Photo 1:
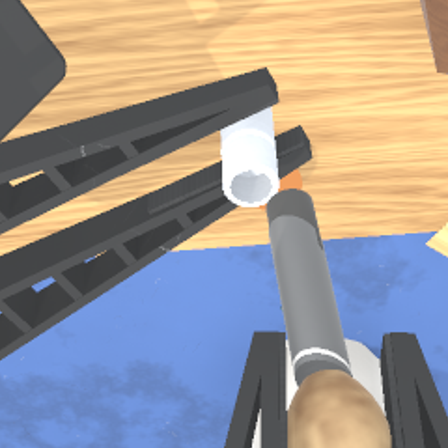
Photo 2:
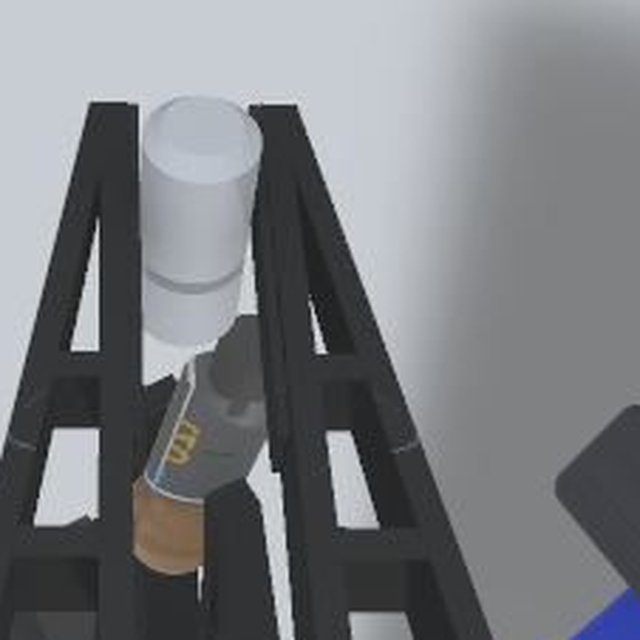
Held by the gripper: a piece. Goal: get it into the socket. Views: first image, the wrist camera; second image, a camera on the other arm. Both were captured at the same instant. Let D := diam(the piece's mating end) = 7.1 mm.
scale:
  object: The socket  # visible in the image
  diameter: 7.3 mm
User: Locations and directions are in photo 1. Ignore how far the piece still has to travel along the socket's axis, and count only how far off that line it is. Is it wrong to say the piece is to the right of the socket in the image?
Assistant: No

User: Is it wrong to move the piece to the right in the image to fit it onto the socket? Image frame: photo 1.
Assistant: Yes

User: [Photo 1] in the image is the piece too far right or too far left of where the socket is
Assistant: too far right

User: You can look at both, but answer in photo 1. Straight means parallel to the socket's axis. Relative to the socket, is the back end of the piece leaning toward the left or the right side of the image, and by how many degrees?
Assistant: Toward the right side, 4 degrees

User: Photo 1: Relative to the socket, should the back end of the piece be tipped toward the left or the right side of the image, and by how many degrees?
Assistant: Toward the left side, 4 degrees

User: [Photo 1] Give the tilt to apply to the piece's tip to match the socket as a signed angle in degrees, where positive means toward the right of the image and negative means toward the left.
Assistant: +4°

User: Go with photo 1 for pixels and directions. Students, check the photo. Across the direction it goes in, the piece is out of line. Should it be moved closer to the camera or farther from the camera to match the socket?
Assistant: Farther

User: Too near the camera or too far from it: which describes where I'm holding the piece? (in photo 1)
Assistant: Too near the camera.

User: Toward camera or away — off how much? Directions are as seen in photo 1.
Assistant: 12 mm toward the camera.

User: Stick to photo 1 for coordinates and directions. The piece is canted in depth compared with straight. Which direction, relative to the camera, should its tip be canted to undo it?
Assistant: Away from the camera

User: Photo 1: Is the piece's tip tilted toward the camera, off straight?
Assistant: Yes.

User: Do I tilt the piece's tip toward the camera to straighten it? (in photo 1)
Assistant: No.
